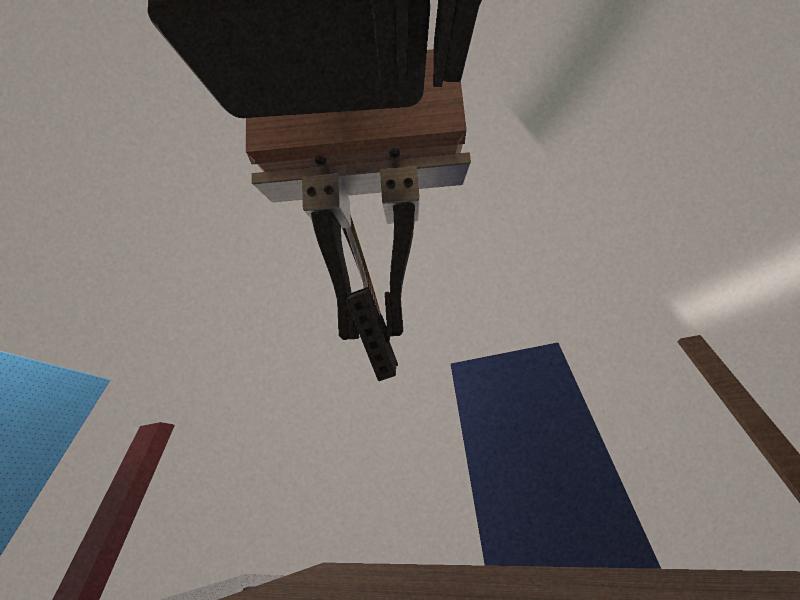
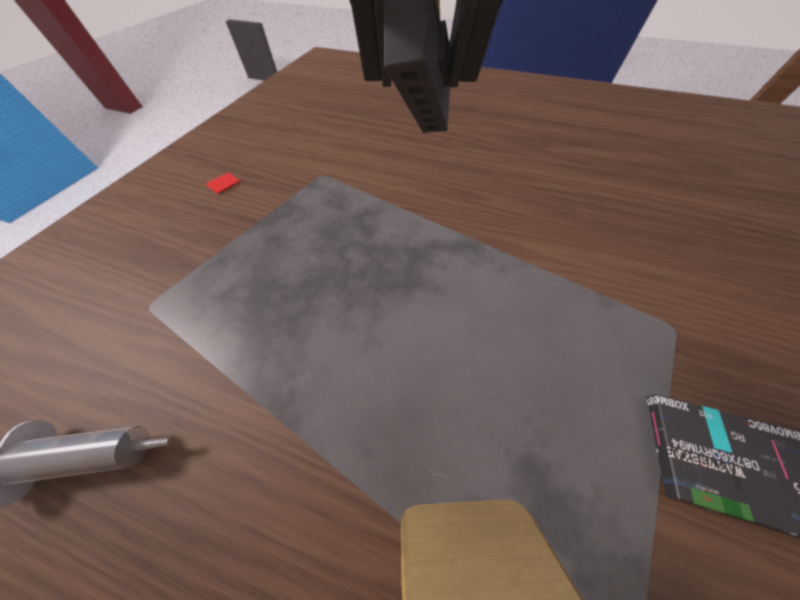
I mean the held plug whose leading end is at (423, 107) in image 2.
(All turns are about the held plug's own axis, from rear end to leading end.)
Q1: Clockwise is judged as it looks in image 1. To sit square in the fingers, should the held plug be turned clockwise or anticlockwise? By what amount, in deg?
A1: 15 degrees clockwise
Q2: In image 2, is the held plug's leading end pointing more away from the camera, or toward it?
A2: Toward
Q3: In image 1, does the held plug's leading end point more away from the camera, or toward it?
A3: Toward
